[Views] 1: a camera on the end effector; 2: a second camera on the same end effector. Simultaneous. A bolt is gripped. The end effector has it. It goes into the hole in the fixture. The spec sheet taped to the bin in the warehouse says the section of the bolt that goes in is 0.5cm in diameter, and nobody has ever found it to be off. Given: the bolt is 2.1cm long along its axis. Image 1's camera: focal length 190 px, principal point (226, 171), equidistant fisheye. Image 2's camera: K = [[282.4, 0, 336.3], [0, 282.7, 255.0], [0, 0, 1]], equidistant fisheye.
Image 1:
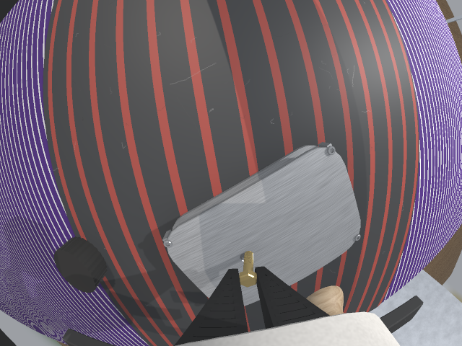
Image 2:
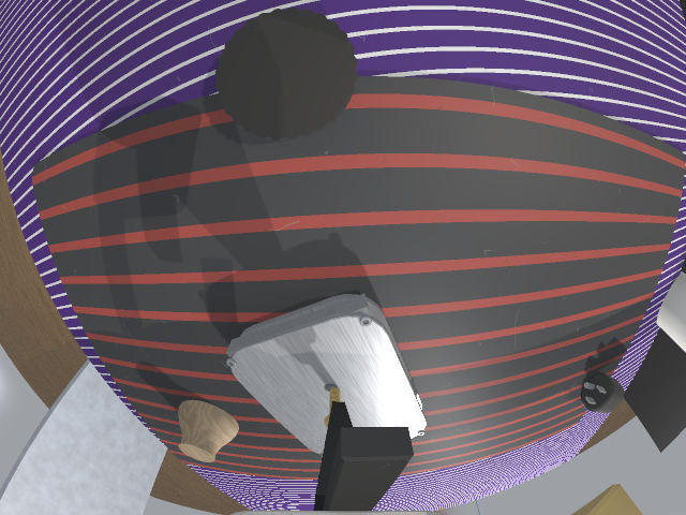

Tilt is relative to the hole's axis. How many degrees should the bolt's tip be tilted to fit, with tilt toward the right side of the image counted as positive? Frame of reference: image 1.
-9°

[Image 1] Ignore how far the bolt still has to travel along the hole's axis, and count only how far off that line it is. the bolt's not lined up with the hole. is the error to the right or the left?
to the right

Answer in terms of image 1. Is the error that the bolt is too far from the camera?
No

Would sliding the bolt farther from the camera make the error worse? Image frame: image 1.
No
